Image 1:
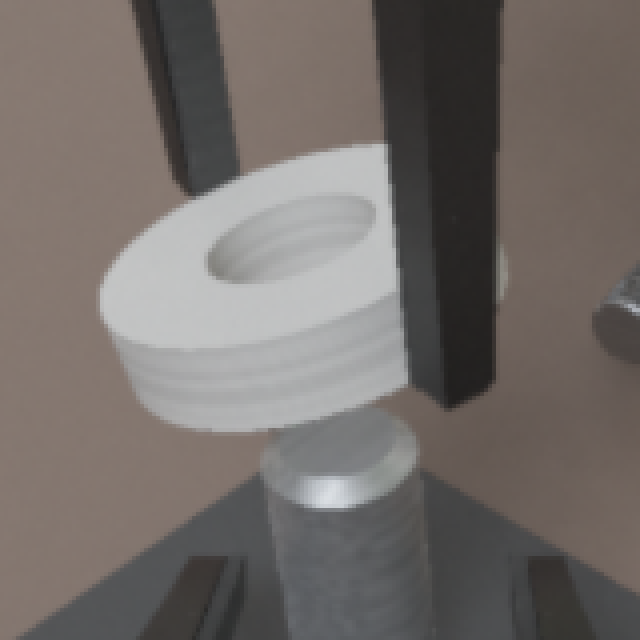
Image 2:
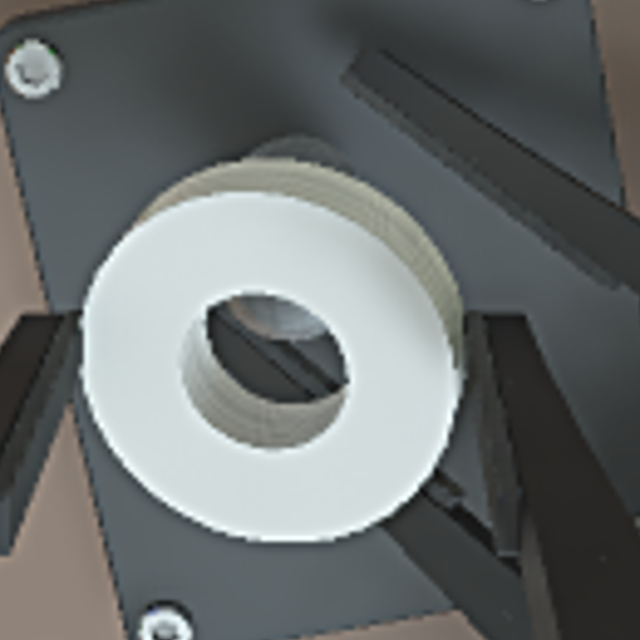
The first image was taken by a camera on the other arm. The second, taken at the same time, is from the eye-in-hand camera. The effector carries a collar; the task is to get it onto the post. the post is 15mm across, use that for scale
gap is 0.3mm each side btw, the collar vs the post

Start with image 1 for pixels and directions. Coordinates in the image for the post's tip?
(337, 438)

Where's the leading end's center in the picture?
(319, 317)

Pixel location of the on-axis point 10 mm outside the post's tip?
(326, 354)

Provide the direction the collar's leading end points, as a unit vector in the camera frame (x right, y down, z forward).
[0.26, 0.85, 0.46]

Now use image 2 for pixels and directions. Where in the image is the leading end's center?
(284, 330)

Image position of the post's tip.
(289, 278)

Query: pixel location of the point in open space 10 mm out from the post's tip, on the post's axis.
(286, 312)

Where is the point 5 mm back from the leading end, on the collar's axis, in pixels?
(272, 355)

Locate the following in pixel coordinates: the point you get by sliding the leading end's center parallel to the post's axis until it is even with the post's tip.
(289, 280)

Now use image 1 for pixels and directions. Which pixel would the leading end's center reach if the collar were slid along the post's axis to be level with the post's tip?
(335, 439)

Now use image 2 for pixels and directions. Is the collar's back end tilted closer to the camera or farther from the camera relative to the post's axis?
farther

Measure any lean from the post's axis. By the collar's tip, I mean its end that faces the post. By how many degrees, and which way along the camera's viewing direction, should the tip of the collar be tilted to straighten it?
7° away from the camera

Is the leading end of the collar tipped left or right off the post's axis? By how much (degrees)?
right, 11°

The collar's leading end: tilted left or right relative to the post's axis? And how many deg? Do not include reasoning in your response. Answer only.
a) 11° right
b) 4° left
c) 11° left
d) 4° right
a
